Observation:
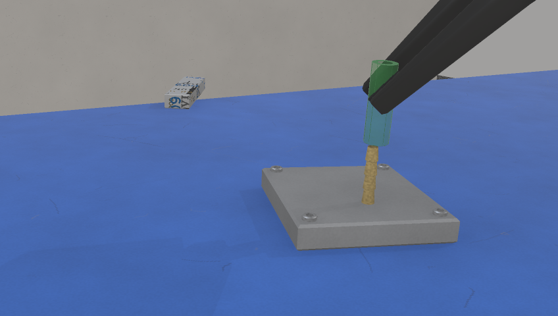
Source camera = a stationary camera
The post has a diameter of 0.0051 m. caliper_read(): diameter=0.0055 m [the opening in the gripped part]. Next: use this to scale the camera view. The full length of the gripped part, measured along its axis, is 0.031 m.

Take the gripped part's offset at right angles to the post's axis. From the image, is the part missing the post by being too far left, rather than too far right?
No

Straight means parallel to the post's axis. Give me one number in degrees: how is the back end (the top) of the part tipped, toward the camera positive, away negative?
+4.1°
